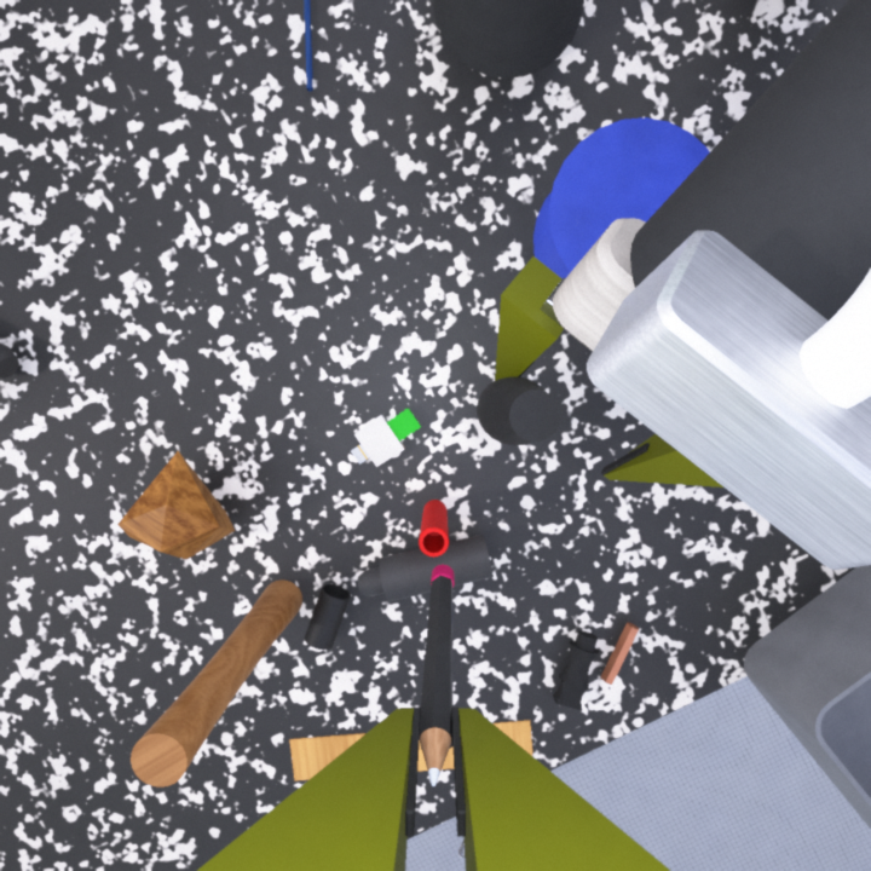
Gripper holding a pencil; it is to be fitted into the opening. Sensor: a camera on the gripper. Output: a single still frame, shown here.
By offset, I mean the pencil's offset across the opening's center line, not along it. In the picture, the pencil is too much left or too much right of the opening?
Too much right
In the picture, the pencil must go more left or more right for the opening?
More left
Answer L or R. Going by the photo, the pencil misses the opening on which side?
R
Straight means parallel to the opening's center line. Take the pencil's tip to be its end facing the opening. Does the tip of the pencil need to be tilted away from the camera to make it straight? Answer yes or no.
yes
